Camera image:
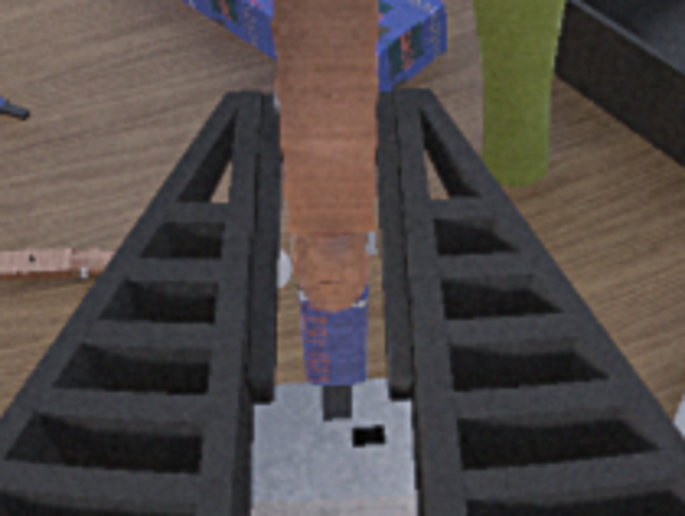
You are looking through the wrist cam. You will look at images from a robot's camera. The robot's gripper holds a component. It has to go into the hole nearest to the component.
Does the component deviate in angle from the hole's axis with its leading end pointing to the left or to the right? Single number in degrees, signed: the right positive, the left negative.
-5
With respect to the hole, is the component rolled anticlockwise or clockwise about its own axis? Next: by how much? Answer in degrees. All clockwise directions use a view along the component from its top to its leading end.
Hard to tell from this view: somewhere between 8 deg clockwise and 24 deg anticlockwise. I'd look again from closer, or from another side.
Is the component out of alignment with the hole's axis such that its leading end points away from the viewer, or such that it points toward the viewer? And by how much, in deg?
Away, 3 deg
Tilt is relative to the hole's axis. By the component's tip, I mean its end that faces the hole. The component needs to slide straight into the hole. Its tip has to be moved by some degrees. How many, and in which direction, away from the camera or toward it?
3 degrees, toward the camera.
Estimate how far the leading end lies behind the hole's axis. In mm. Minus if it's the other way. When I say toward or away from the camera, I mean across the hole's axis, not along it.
1
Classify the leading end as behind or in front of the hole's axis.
Behind
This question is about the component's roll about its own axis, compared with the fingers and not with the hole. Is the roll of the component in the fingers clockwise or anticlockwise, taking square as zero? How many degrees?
Can't tell exactly from this view: somewhere between 22 deg clockwise and 11 deg anticlockwise. A closer look or another angle would help.
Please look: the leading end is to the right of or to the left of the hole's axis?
Left
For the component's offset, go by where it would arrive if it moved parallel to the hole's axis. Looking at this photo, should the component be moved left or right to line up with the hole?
It should be moved right.
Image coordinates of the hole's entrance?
[368, 436]
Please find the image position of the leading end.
[337, 412]
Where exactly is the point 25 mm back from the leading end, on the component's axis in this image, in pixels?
[334, 332]
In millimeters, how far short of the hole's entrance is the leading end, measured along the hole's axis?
8 mm
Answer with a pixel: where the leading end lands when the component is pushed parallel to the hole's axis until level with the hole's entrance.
[342, 434]
